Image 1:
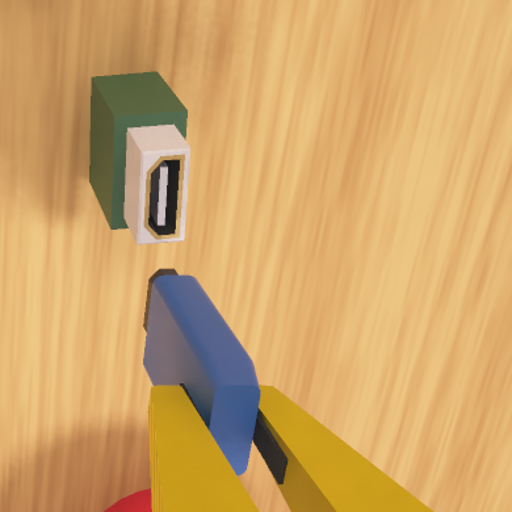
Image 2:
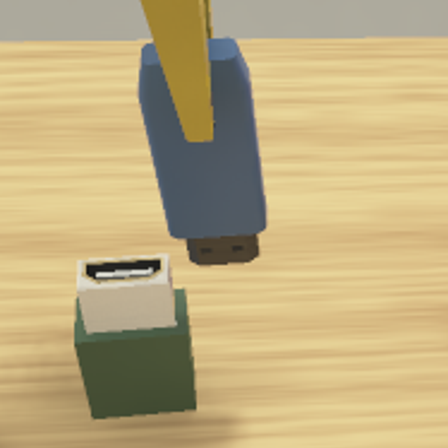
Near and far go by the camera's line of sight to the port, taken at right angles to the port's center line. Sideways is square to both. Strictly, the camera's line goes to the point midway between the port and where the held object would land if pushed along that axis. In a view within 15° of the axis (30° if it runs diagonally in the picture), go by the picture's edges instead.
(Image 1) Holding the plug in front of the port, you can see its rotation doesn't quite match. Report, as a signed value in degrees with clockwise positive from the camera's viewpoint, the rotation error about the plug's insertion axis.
+5 degrees
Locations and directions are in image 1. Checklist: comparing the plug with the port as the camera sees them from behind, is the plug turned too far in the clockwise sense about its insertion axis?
Yes
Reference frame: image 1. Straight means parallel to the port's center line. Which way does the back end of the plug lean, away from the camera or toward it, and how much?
Toward the camera, 4 degrees.
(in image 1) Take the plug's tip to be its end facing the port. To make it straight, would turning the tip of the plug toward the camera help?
Yes
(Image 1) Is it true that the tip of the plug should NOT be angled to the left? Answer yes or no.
yes
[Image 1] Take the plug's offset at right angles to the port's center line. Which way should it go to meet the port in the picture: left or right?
Right
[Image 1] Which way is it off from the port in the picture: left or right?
Left
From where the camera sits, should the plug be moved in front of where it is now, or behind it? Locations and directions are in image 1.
in front
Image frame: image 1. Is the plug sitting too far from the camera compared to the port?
Yes
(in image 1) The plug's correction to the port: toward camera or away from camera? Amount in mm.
Toward camera, 17.9 mm.
